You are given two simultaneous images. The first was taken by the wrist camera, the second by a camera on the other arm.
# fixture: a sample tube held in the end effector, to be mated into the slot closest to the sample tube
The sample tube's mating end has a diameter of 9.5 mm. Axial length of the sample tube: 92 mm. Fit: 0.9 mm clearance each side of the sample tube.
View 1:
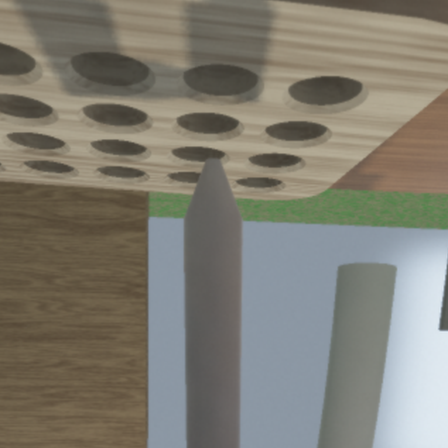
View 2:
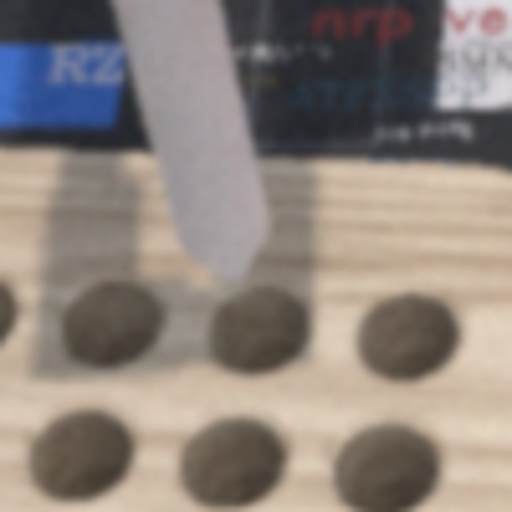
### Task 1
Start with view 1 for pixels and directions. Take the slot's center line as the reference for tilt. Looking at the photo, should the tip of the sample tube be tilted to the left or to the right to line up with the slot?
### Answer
To the right.

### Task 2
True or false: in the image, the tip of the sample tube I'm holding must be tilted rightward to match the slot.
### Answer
True

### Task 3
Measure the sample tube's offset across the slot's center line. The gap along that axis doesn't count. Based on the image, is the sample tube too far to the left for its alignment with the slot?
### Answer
Yes

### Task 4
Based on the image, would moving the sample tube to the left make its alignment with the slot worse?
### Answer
Yes

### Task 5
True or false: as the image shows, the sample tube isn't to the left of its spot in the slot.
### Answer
False
